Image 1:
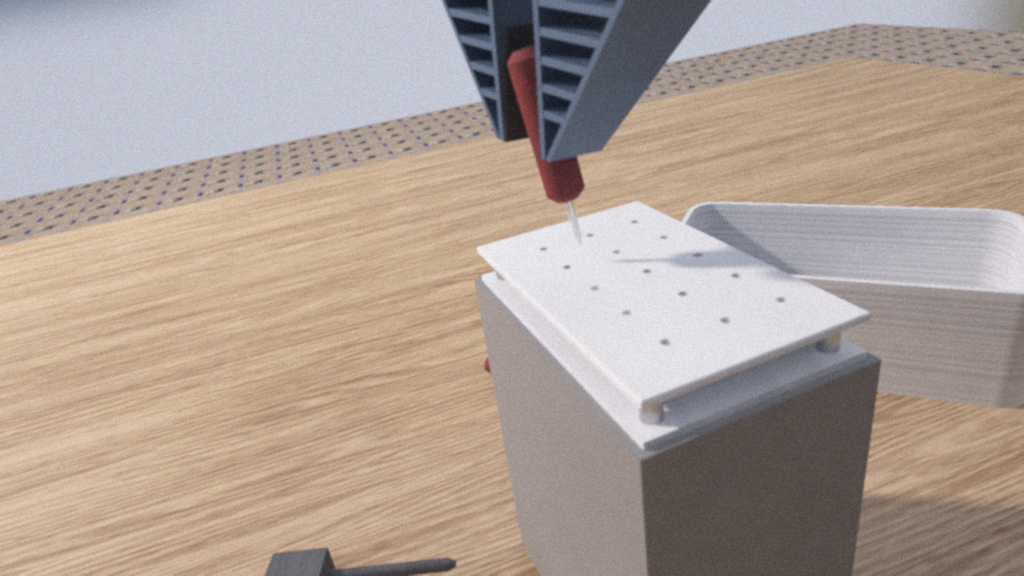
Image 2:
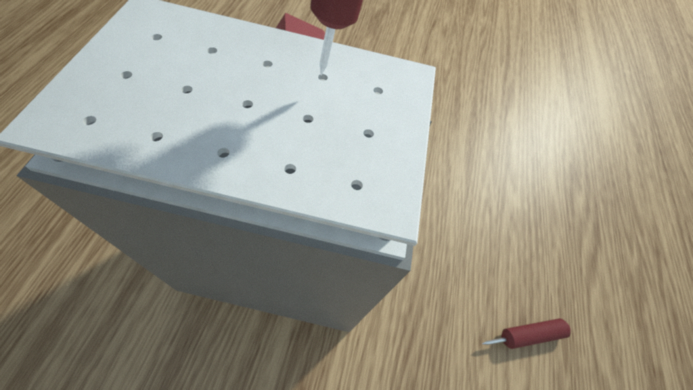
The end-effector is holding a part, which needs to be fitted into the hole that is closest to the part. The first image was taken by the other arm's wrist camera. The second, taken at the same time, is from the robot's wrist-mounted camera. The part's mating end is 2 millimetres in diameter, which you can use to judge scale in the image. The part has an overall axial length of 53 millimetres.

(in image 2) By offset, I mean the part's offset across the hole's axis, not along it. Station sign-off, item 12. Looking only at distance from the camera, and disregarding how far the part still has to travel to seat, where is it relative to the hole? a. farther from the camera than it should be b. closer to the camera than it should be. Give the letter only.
b
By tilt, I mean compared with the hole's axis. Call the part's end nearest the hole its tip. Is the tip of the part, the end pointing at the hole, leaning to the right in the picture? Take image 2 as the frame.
No
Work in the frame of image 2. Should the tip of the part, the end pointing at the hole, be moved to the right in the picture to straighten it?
Yes
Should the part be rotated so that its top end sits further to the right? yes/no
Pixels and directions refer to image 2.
no
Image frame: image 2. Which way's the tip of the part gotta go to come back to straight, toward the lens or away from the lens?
Away
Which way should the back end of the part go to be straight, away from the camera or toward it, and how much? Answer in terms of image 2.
Toward the camera, 6 degrees.
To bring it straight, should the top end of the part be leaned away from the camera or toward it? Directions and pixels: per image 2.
Lean it 6 degrees toward the camera.
